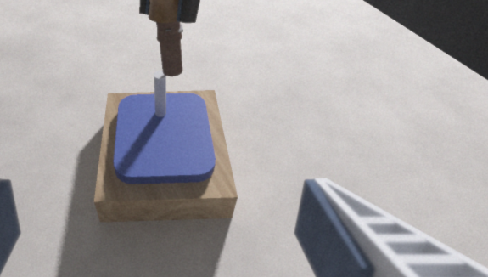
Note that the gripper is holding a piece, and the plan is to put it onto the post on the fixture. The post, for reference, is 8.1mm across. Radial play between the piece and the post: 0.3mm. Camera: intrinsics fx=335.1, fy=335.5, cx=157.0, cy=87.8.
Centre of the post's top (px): (159, 74)
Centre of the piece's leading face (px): (172, 71)
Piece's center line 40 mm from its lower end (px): (167, 12)
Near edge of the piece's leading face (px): (172, 76)
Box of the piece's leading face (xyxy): [162, 65, 182, 77]
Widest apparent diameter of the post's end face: 12 px
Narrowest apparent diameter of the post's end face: 8 px
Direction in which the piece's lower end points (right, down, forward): [0.11, 0.81, 0.58]
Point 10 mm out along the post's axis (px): (159, 62)
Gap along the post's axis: 4 mm
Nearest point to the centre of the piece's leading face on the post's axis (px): (159, 70)
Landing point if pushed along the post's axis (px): (172, 75)
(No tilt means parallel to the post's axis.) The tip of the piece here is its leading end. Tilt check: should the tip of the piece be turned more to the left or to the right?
left
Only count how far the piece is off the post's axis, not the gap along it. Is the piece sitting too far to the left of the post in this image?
No
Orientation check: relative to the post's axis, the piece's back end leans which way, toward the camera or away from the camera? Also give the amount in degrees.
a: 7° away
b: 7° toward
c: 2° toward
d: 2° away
a
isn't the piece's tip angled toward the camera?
yes
